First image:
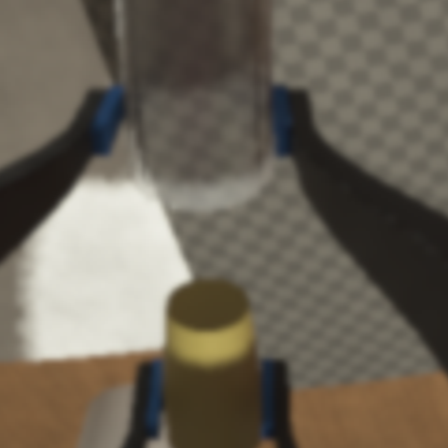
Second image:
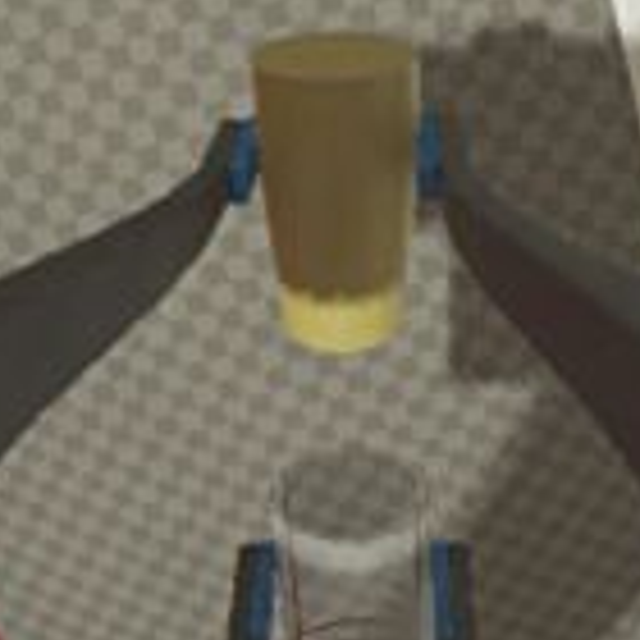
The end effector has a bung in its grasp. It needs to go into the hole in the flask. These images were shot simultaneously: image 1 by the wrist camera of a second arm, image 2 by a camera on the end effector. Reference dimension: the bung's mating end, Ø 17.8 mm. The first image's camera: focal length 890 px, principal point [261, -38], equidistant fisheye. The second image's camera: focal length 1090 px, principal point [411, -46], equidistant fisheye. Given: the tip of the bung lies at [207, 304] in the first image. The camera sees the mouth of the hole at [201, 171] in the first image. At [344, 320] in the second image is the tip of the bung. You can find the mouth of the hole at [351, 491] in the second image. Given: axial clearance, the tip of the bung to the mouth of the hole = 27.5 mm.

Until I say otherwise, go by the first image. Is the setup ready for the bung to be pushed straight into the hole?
Yes. It's lined up and straight, so push it straight in.
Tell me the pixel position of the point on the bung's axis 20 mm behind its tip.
[211, 383]
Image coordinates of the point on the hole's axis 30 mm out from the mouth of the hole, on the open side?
[208, 315]
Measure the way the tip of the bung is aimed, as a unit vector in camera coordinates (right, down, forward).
[-0.01, -0.94, -0.34]
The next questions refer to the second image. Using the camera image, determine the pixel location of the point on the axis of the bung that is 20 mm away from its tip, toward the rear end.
[338, 171]
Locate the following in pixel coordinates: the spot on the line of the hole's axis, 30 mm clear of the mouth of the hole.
[342, 302]
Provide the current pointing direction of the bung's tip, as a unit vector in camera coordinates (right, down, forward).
[0.01, 0.98, 0.20]
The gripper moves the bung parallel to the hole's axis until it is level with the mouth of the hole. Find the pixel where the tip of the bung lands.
[351, 491]
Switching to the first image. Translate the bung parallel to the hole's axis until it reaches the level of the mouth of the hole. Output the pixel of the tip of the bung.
[200, 170]
